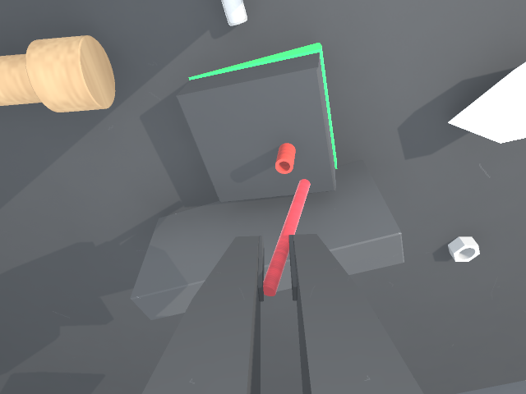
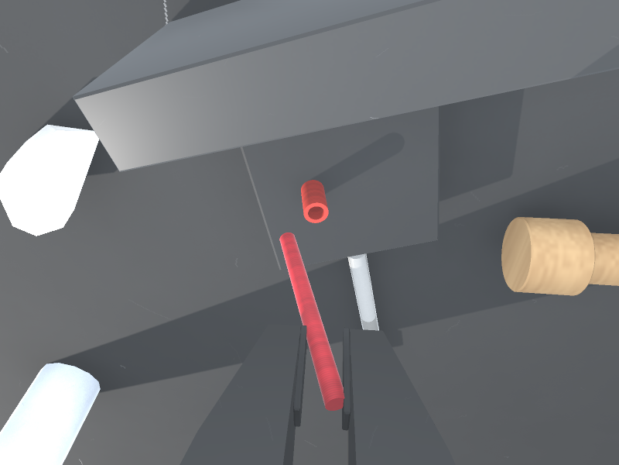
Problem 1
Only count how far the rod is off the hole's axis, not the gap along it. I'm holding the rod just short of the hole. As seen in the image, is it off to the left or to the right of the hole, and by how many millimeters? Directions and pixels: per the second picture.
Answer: To the left, 9.2 mm
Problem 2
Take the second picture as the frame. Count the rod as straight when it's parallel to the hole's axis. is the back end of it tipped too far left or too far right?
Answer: right
